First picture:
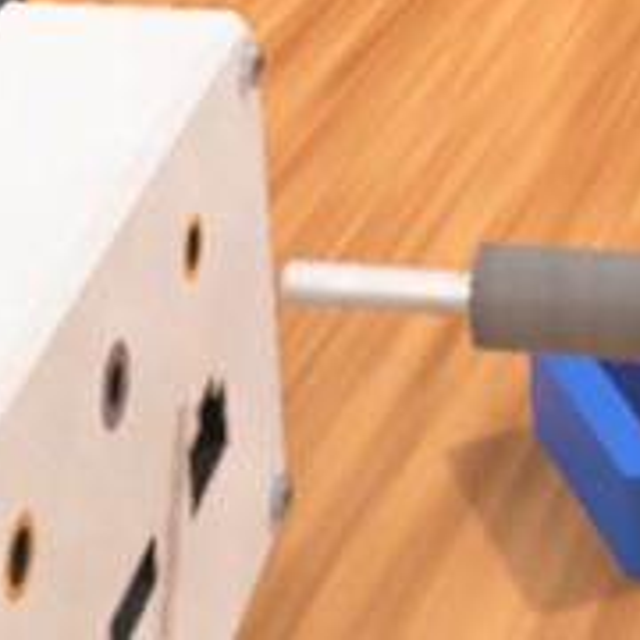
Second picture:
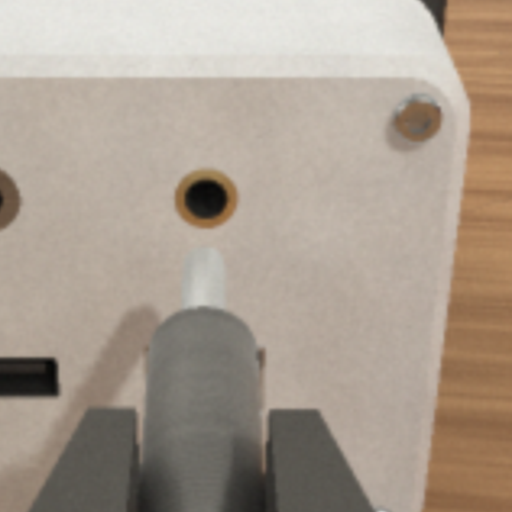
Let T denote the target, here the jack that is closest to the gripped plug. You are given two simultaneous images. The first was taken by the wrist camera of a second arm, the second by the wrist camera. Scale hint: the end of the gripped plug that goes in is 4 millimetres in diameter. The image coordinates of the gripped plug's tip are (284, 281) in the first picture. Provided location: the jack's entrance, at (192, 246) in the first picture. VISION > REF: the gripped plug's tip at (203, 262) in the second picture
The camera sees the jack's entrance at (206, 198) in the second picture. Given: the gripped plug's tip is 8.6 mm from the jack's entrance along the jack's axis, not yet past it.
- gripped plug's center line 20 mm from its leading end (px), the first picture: (501, 296)
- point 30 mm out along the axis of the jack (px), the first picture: (515, 268)
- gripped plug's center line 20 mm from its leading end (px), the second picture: (202, 367)
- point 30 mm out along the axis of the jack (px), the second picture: (205, 345)
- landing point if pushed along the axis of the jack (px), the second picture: (203, 225)
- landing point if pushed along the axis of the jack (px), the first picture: (194, 275)

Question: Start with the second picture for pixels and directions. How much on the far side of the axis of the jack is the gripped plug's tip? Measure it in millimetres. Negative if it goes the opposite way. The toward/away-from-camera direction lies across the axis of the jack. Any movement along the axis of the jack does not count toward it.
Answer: 2.8

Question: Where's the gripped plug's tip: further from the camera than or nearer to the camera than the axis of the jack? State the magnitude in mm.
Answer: 2.8 mm further
